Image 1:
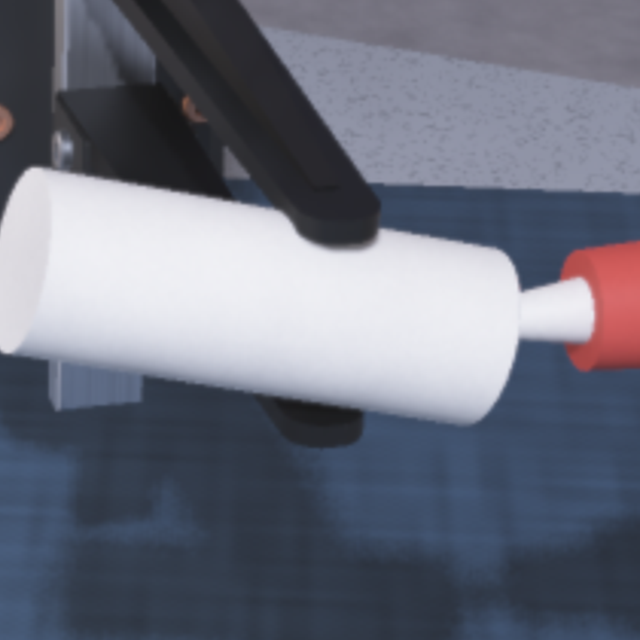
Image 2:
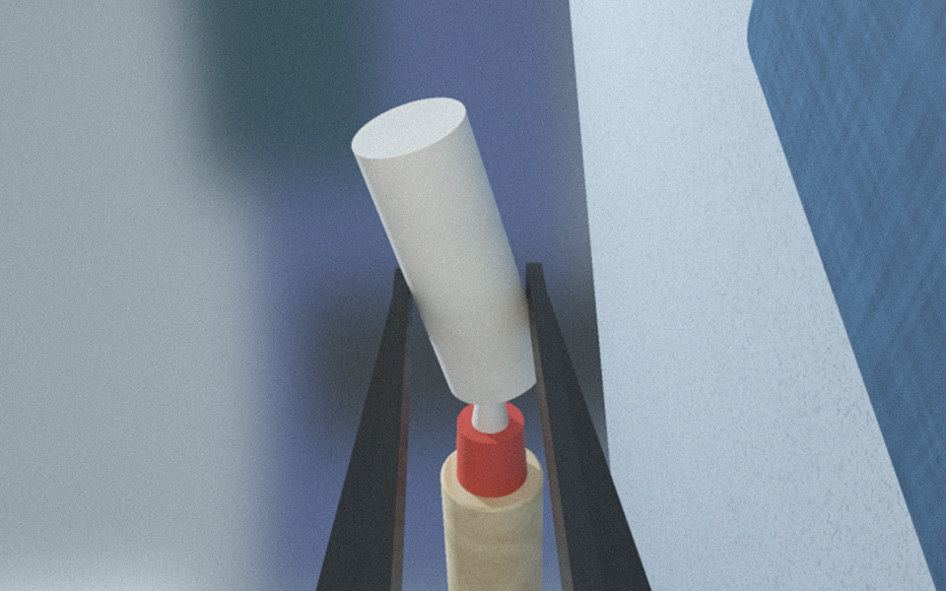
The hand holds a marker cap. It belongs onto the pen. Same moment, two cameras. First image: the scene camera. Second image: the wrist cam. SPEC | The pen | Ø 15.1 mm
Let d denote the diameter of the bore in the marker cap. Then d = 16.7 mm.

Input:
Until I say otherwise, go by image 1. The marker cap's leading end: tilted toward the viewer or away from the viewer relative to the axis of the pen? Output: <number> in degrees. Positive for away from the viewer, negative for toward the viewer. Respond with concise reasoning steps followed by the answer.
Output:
If it were straight, the marker cap would be seen about 70° from end-on
It's seen about 65° from end-on
Its rear end leans 70 - 65 = 5° toward the viewer, so its leading end points away from the viewer
Answer: 5

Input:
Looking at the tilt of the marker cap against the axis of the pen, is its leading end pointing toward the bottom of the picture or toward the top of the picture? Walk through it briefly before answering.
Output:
Leading end at [480, 337]
50 mm back along its center line: [63, 267]
If it were straight, that would be at [49, 379]
The difference has a component of 108.8 px toward the top of the picture
At about 9.27 px/mm, that's 108.8 / 9.27 = 11.7 mm
Its rear end leans asin(11.7 / 50) = 14° that way, so its leading end points toward the bottom of the picture
Answer: Down
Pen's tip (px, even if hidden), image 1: [500, 318]
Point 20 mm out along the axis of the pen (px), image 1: [331, 334]
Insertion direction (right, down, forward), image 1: [0.98, -0.12, 0.19]
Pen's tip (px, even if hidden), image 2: [489, 384]
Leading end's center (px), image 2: [497, 370]
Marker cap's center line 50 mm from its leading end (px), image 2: [417, 152]
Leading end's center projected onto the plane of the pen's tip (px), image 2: [497, 381]
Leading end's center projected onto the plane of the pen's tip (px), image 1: [502, 335]
